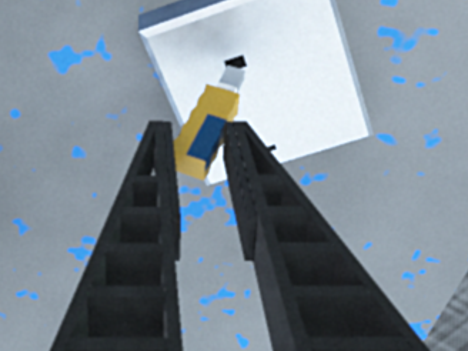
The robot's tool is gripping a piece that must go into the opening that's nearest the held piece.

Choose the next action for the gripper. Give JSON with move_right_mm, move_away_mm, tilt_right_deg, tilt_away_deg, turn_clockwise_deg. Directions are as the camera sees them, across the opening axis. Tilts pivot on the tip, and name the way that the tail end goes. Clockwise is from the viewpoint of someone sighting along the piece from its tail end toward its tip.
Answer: {"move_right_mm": 0.4, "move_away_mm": 1.1, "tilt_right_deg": 28, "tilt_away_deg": -4, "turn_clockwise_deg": -23}
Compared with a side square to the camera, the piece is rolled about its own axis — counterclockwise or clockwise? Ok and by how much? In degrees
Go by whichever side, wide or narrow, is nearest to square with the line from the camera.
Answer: counterclockwise, 16°
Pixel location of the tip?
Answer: (236, 72)
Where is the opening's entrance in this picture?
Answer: (235, 63)
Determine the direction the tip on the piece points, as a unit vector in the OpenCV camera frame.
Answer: [0.43, -0.57, 0.70]
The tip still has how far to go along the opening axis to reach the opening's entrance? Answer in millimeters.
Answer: 5.9 mm
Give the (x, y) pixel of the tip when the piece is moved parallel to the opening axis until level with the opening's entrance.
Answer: (232, 60)
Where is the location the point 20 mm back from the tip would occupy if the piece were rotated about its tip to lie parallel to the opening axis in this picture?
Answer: (248, 119)
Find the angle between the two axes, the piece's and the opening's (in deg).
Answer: 28°
